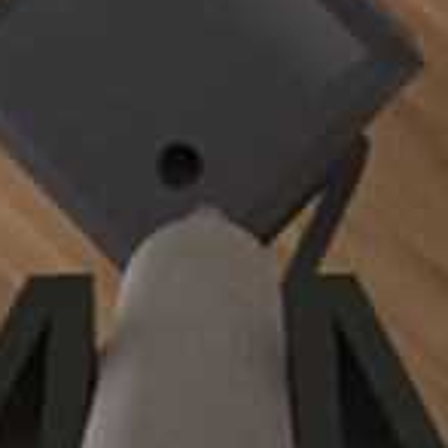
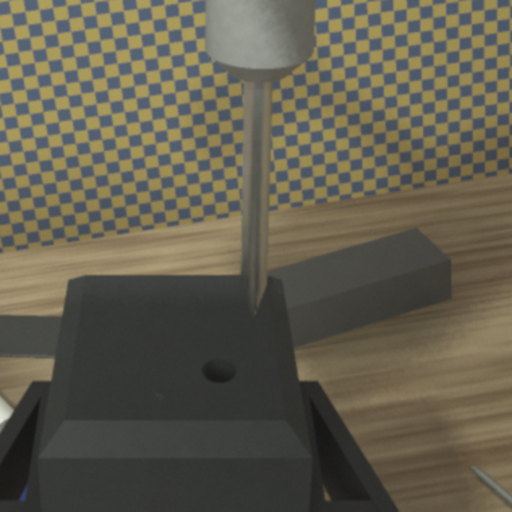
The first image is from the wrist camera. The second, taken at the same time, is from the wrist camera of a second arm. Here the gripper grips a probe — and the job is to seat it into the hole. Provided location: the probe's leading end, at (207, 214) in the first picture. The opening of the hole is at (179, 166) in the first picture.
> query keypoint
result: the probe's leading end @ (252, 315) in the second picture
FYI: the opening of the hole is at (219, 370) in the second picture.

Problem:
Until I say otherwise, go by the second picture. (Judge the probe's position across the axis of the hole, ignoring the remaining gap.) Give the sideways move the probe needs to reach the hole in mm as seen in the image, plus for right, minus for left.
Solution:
-3 mm
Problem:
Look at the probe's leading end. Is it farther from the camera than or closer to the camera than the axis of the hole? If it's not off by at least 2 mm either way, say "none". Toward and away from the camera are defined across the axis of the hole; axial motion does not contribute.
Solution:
none
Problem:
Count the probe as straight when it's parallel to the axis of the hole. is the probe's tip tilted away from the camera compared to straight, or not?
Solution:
no
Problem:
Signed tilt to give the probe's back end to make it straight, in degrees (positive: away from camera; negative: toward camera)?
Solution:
-2°
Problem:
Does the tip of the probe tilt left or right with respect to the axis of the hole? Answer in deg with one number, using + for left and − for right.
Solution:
0
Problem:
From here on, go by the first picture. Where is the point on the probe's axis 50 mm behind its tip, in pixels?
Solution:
(191, 425)
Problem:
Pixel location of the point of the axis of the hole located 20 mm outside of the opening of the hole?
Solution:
(164, 229)
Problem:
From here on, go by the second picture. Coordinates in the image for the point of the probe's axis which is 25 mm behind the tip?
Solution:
(259, 56)
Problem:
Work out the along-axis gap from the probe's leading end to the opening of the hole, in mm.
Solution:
6 mm
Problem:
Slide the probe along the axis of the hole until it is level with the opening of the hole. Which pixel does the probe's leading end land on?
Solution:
(250, 369)
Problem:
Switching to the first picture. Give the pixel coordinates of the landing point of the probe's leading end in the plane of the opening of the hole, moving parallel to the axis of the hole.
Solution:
(210, 195)
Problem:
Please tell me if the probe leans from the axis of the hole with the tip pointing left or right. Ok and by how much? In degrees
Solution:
left, 1°
